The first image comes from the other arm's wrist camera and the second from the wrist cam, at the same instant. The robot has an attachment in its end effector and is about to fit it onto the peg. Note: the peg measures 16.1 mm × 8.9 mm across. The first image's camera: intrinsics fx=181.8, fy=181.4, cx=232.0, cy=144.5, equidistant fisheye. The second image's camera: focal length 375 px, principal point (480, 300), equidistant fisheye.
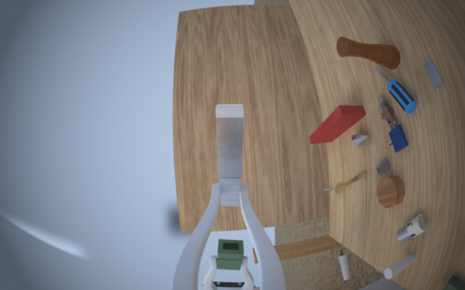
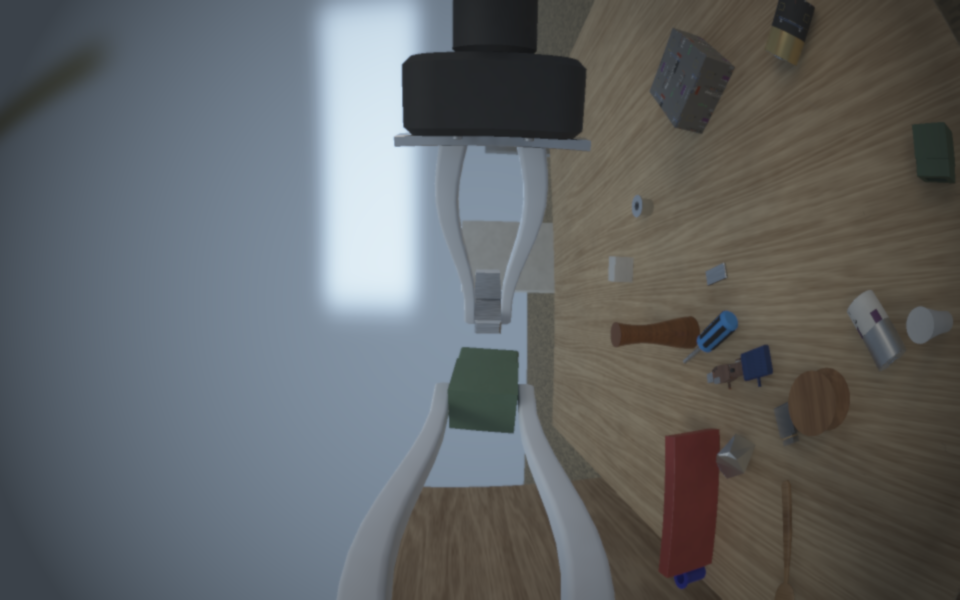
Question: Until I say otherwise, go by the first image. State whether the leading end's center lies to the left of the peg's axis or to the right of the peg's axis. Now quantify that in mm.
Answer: Right, 0.2 mm

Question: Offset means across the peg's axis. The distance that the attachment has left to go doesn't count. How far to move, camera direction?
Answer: 8.8 mm away from the camera.

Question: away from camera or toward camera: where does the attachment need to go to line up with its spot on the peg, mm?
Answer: away from camera, 8.8 mm

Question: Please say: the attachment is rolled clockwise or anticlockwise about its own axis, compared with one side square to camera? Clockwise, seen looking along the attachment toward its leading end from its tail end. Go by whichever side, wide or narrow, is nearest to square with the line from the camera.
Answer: Clockwise

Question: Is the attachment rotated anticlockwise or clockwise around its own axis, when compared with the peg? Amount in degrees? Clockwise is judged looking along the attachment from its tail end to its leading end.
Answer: 0 degrees

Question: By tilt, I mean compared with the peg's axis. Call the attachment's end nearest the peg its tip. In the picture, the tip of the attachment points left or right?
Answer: right

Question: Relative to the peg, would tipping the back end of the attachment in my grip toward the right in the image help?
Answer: Yes

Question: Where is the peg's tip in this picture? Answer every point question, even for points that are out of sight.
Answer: (230, 203)

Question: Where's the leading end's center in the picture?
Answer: (230, 246)

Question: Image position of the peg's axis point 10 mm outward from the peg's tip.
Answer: (230, 212)

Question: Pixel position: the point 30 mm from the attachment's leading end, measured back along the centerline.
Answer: (228, 261)

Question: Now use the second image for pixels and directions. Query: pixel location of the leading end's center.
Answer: (489, 365)

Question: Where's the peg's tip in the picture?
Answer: (487, 328)

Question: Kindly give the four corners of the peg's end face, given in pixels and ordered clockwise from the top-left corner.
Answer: (476, 323), (499, 323), (498, 332), (476, 332)

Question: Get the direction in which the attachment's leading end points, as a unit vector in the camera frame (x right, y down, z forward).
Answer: [0.11, -0.41, 0.91]

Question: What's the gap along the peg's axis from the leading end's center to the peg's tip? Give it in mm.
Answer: 51.8 mm

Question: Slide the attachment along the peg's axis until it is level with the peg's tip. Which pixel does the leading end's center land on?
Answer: (488, 314)

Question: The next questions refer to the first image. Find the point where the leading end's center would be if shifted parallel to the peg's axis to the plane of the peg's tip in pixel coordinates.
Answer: (230, 210)
